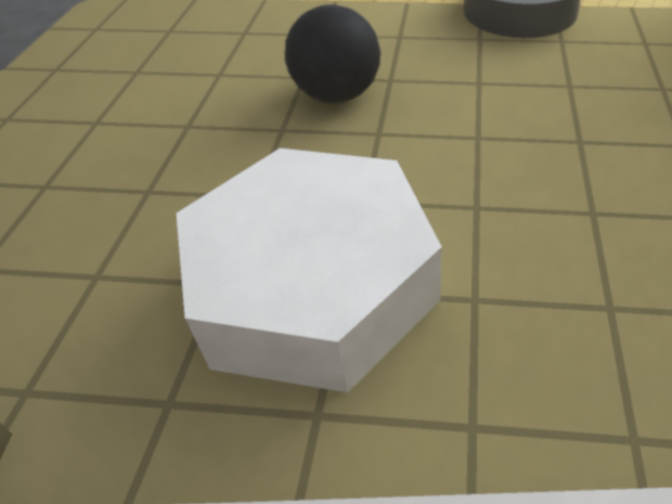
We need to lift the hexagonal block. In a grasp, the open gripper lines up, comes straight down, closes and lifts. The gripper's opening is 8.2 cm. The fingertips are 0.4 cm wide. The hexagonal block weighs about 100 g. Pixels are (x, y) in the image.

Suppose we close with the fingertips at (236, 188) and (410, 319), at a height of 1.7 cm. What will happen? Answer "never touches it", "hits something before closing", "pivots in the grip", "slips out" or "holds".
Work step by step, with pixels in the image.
Way in: clear.
The fingers overlap it by 0.9 cm from their tips.
Width at the pads: 7.1 cm
Once gripped, the pads press on it head-on.
Weight: about 100 g
Center of mass: (310, 257), 0.2 cm horizontally from the middle of where it's gripped
The pads can hold that.
Answer: holds
